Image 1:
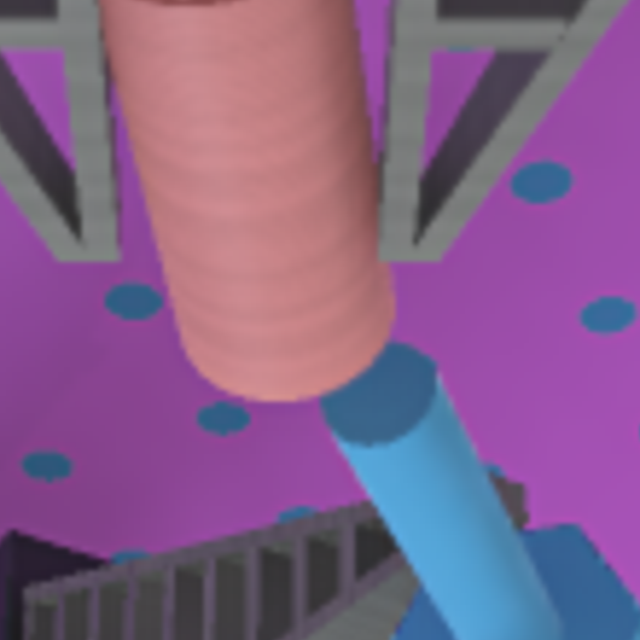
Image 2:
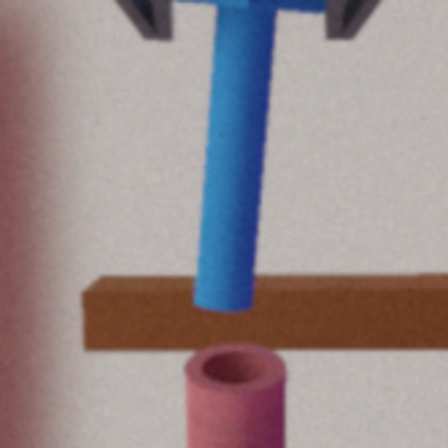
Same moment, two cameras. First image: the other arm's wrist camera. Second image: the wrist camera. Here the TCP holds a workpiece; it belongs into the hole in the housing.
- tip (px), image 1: (378, 393)
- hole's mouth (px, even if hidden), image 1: (286, 312)
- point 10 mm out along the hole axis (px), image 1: (305, 405)
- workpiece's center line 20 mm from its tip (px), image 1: (454, 530)
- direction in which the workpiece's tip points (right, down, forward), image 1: [-0.32, -0.35, -0.88]
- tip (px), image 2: (223, 303)
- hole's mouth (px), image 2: (235, 367)
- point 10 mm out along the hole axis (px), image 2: (234, 300)
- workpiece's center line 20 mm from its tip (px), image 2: (235, 156)
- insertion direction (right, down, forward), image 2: [0.00, 0.90, 0.44]
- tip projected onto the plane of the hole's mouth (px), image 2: (224, 349)
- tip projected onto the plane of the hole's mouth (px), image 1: (368, 326)
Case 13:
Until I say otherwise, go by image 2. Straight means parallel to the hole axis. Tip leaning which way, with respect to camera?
Toward the camera.
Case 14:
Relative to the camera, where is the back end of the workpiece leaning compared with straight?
Away from the camera
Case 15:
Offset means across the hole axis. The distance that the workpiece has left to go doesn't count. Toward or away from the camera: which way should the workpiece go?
Toward the camera
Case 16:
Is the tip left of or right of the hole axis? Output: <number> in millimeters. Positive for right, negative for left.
-1.5
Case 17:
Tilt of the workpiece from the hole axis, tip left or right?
left
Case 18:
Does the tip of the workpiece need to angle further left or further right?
Further right
